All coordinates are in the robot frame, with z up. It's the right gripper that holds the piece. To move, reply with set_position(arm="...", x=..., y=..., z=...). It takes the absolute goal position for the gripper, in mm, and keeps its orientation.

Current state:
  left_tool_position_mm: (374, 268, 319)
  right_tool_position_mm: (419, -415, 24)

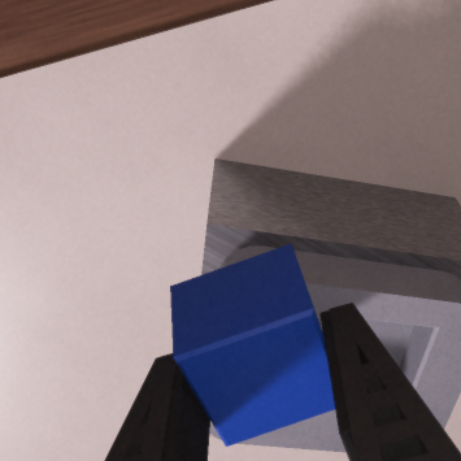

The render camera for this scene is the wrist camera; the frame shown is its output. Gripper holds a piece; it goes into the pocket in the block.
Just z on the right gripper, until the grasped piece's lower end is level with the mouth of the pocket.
set_position(arm="right", x=419, y=-415, z=20)
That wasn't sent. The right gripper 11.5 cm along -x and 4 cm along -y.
set_position(arm="right", x=304, y=-455, z=24)
